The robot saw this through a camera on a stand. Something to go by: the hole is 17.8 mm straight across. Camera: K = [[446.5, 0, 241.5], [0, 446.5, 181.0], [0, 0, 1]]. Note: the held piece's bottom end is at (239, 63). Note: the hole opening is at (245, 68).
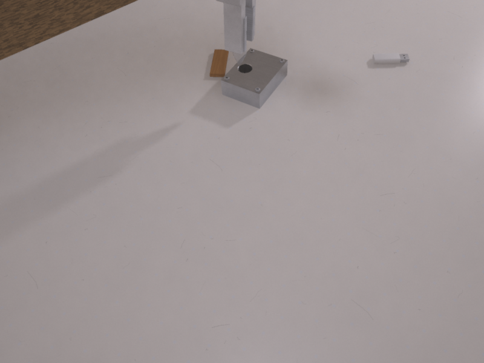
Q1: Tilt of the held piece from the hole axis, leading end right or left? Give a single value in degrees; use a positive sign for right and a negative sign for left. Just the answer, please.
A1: -3
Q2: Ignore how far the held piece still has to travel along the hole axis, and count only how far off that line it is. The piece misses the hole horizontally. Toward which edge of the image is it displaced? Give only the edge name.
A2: left
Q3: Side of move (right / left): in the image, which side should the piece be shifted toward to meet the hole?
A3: Right
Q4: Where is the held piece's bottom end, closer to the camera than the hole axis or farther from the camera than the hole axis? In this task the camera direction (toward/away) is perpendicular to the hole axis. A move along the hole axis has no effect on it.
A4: Closer
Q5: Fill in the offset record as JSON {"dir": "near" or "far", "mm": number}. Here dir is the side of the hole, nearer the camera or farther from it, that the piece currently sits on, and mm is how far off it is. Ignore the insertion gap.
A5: {"dir": "near", "mm": 14.3}
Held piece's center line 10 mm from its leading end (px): (239, 56)
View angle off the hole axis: 52°
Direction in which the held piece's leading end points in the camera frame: [-0.01, 0.62, 0.78]
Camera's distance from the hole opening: 58.2 cm
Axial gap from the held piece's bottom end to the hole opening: 18.7 mm
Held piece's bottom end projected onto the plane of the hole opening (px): (240, 75)
